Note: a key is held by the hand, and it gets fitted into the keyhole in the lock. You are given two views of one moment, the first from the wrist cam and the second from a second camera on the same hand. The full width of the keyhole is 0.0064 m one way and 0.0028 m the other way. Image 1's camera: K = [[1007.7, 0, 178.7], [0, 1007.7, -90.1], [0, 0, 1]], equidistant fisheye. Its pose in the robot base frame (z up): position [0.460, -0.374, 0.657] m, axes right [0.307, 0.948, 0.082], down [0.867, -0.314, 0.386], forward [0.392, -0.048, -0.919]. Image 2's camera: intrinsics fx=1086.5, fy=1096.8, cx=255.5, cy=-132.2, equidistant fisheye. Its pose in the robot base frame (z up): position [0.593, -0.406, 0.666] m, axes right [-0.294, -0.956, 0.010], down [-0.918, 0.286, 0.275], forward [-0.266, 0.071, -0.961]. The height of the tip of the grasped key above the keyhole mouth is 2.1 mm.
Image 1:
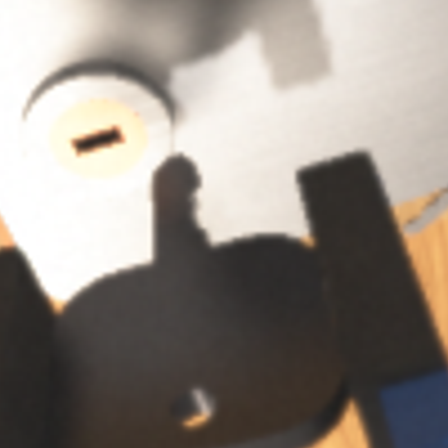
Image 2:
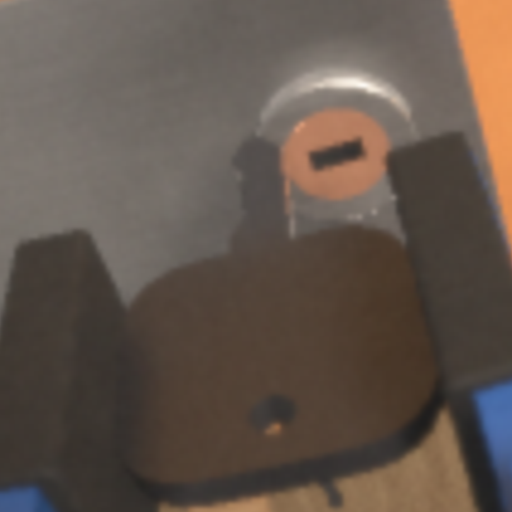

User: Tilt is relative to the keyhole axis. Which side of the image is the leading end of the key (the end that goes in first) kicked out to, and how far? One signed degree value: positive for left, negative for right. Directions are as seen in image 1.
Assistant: -1.9°
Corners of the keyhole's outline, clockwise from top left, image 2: [307, 152], [360, 137], [367, 157], [313, 172]
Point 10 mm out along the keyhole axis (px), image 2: [344, 202]
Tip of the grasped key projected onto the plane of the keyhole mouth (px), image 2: [255, 137]
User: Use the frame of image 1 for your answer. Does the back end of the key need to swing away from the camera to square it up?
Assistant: Yes
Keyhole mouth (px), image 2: [337, 154]
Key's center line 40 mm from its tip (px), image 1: [197, 407]
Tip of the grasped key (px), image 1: [177, 162]
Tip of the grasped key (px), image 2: [255, 147]
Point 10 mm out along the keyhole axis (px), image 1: [98, 192]
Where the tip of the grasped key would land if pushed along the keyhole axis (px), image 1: [175, 152]
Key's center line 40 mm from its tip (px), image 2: [277, 413]
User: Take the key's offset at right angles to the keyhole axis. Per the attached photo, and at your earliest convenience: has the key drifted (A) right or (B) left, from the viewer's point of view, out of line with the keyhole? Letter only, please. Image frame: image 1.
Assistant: A
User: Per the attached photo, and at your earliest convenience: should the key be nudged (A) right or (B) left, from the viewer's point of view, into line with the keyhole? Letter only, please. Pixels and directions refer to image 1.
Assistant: B
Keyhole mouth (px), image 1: [97, 140]
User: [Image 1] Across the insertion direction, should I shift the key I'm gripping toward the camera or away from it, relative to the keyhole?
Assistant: I should shift it toward the camera.
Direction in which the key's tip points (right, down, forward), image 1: [-0.05, -0.33, 0.94]
